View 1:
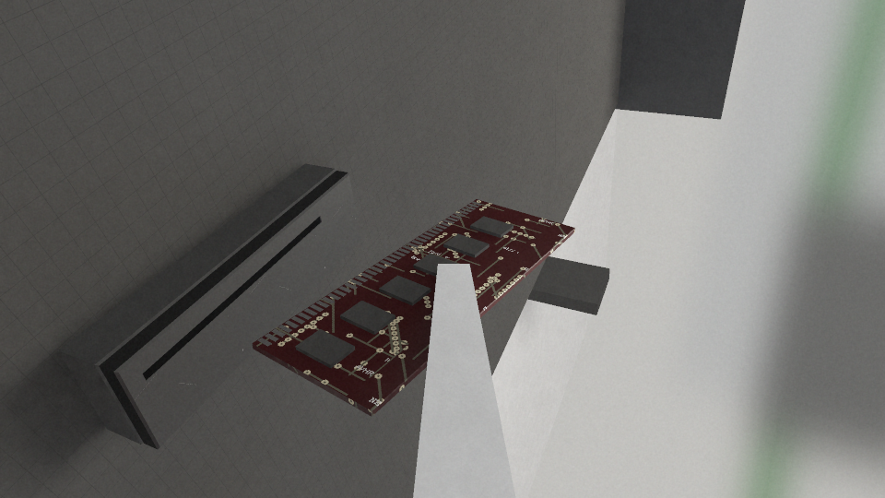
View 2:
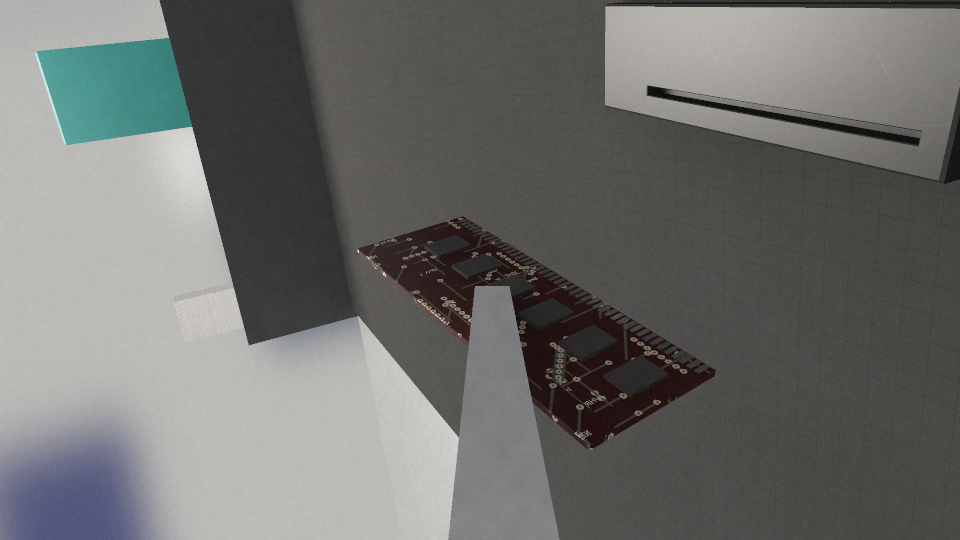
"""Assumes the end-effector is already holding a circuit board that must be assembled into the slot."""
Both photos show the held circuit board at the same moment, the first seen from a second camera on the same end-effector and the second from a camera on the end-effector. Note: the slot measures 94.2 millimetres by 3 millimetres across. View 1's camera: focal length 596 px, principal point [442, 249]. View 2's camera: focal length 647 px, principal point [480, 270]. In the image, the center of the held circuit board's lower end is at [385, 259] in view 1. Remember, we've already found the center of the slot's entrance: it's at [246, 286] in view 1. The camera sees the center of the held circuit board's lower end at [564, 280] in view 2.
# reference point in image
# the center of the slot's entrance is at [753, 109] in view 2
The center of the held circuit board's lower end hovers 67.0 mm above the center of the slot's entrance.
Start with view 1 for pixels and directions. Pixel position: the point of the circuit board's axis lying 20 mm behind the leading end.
[443, 281]

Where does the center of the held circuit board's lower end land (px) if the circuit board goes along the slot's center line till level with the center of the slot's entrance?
[206, 218]

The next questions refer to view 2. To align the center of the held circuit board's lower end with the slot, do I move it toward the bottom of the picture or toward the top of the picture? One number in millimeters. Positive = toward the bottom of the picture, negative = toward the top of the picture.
-32.9

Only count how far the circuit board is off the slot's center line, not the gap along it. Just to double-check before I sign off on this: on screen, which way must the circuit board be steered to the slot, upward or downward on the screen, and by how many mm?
Upward, 32.9 mm

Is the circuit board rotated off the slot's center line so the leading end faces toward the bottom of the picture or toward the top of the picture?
Up

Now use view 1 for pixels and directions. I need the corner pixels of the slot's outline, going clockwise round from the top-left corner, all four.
[145, 371], [318, 217], [320, 223], [149, 378]

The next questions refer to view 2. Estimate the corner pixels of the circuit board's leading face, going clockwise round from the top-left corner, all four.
[467, 218], [707, 364], [705, 370], [467, 223]

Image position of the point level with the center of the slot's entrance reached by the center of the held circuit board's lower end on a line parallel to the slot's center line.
[759, 225]

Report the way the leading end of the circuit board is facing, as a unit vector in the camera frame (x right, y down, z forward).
[0.81, -0.29, 0.50]

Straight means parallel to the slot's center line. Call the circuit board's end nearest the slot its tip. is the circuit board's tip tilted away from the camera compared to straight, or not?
yes

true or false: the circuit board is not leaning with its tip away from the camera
false

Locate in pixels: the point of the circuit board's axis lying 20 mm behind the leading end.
[503, 305]

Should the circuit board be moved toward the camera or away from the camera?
toward the camera

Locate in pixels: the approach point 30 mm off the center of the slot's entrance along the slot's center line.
[668, 126]

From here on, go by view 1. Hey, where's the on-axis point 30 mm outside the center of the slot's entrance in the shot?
[314, 304]

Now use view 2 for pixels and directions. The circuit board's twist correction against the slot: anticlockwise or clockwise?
The twist correction is anticlockwise.

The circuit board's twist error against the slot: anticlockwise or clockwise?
The twist error is clockwise.

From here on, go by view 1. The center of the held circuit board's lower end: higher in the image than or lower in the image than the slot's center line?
Higher

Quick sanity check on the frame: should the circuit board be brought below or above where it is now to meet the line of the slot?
Below
